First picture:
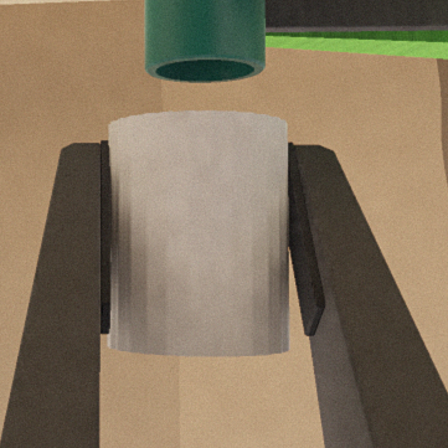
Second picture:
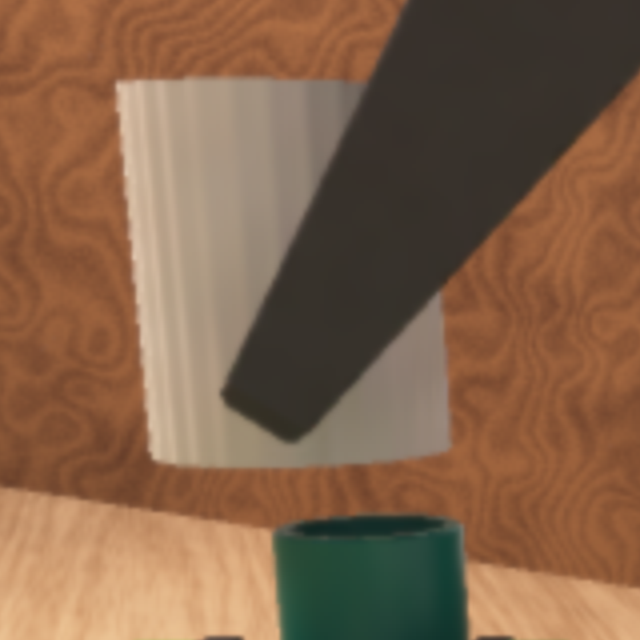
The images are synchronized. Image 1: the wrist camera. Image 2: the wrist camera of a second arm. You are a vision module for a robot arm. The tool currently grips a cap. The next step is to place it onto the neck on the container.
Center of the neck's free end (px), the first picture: (204, 71)
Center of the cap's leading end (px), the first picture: (196, 125)
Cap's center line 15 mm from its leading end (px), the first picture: (197, 288)
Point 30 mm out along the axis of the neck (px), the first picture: (205, 412)
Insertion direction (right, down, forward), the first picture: [0.01, -1.00, 0.09]
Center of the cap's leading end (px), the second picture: (304, 451)
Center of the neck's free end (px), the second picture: (368, 526)
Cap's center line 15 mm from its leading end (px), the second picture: (283, 184)
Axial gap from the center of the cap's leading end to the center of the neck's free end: 4.4 mm
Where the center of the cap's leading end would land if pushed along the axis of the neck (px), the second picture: (310, 527)
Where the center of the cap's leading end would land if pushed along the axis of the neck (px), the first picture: (196, 78)
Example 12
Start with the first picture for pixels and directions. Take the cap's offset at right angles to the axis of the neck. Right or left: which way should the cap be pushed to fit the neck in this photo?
It should be pushed to the right.
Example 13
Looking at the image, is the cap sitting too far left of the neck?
Yes
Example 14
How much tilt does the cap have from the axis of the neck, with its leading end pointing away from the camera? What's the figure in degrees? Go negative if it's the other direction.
0.0
